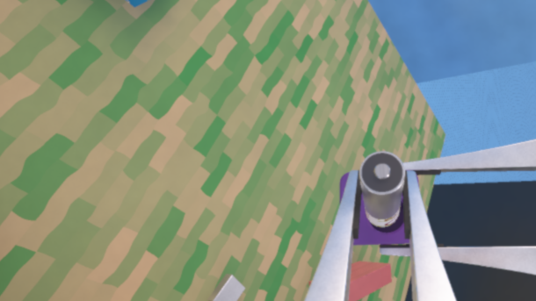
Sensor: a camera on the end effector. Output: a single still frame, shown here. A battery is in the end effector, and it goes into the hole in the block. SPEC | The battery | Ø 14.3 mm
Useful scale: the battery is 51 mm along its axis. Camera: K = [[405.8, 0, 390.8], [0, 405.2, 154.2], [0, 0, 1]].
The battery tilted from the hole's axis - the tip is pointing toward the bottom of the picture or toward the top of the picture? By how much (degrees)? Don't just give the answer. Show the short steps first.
Tip at [382, 210]
50 mm back along its center line: [382, 172]
If it were straight, that would be at [378, 196]
The difference has a component of 24.2 px toward the top of the picture
At about 3.23 px/mm, that's 24.2 / 3.23 = 7.5 mm
Its rear end leans asin(7.5 / 50) = 9° that way, so its tip points toward the bottom of the picture
Answer: 9° down
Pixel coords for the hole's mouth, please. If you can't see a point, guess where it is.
[386, 213]
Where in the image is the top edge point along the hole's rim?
[386, 194]
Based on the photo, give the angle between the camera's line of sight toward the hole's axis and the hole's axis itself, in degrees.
5
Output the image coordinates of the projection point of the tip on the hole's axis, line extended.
[386, 211]
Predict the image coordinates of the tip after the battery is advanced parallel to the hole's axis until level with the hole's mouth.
[382, 211]
